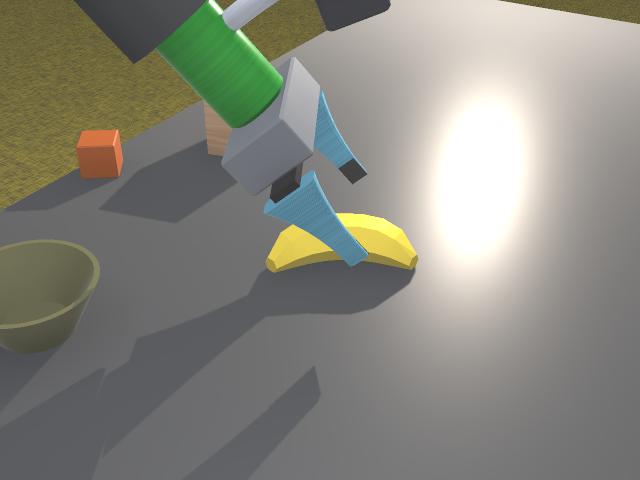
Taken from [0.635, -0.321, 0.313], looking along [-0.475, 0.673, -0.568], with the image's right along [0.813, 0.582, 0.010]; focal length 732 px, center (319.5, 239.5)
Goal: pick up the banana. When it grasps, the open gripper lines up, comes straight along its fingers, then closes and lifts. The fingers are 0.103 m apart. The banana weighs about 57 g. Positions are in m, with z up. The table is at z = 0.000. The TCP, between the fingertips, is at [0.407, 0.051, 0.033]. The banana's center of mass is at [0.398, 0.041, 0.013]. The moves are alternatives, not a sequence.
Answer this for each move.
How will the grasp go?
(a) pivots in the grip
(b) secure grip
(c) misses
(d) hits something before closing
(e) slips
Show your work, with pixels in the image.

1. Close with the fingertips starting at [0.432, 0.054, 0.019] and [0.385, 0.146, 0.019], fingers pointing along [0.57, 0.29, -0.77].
Open fingertips: [390, 242] and [400, 171]
Their height above the table: 0.019 m
Way in: a finger hits the banana at [367, 229].
Answer: d

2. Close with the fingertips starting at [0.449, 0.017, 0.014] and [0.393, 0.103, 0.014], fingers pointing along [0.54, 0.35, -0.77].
Open fingertips: [384, 283] and [380, 202]
Their height above the table: 0.014 m
Way in: clear.
The fingers overlap it by 0.026 m from their tips.
Width at the pads: 0.033 m
Once gripped, the pads press on it about 10° from head-on.
Weight: about 57 g
Center of mass: [341, 241]
The pads can hold that.
Answer: b

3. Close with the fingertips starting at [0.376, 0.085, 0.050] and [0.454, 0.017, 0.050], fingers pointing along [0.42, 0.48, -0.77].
Open fingertips: [350, 163] and [393, 240]
Their height above the table: 0.050 m
Way in: clear.
Between the pads: nothing. They close 0.023 m short of it.
Answer: c

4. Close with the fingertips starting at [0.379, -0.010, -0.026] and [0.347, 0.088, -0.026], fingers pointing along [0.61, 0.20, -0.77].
Open fingertips: [276, 309] and [320, 233]
Their height above the table: -0.026 m
Way in: a finger hits the table at [235, 273].
Answer: d
